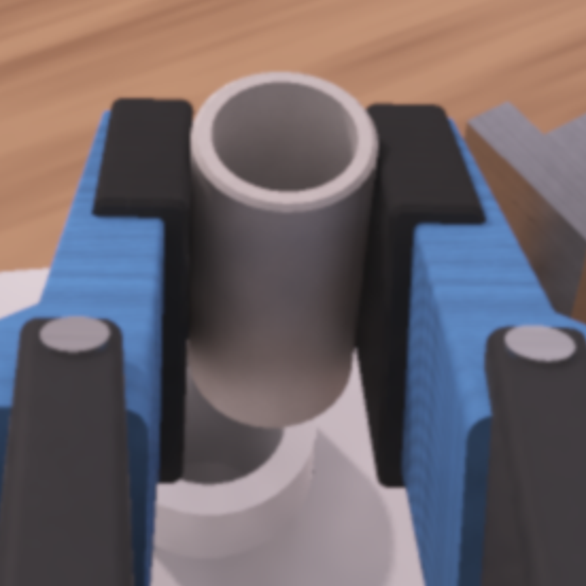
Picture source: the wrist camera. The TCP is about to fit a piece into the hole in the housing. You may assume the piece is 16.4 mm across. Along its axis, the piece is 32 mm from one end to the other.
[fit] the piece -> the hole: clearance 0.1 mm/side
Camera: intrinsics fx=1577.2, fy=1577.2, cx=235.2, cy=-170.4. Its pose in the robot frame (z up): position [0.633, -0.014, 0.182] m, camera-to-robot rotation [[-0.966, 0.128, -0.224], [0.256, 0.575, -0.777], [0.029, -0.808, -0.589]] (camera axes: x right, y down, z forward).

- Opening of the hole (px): (208, 412)
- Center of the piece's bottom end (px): (270, 354)
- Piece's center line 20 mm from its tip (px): (279, 221)
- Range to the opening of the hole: 17.9 cm
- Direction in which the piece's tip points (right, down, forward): [-0.03, 0.81, 0.59]
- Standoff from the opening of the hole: 14 mm
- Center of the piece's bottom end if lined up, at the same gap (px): (211, 329)
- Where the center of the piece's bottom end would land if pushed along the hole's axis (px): (264, 437)
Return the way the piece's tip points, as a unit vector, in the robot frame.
[0.00, 0.00, -1.00]
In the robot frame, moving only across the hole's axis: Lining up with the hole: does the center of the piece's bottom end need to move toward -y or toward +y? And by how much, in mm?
4 mm -y
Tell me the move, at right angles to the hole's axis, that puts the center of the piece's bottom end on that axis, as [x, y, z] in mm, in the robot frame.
[5.0, -4.3, 0.0]
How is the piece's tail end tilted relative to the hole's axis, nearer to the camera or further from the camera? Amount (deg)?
0.1° nearer
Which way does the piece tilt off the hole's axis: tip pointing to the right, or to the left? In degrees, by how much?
0.1° right
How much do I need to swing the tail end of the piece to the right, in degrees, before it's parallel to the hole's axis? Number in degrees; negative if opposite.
0.1
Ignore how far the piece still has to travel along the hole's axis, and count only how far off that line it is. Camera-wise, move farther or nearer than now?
Farther
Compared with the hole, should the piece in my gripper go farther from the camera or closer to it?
It should go farther from the camera.
